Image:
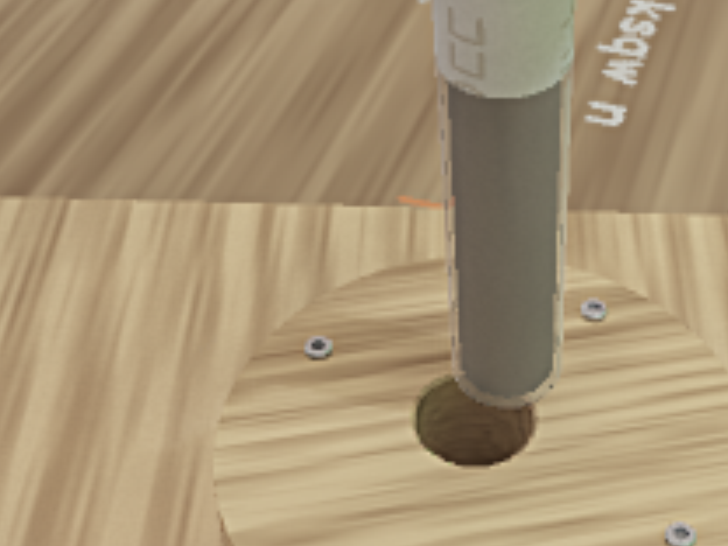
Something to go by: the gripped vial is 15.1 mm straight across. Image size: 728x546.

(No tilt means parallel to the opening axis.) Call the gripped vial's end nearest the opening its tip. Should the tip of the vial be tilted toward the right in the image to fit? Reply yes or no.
no

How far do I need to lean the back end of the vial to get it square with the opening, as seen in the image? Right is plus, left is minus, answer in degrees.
3°

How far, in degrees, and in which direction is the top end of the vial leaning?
3° to the left

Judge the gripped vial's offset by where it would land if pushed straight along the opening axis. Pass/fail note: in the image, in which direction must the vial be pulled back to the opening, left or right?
Left

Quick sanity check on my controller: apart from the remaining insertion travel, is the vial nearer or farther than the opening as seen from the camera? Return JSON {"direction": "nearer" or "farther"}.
{"direction": "farther"}

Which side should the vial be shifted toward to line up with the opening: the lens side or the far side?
the lens side

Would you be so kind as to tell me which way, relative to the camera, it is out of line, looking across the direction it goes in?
Away from the camera

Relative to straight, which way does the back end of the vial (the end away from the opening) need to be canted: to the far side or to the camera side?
Far side

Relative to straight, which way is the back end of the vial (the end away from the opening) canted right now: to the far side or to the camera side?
Camera side
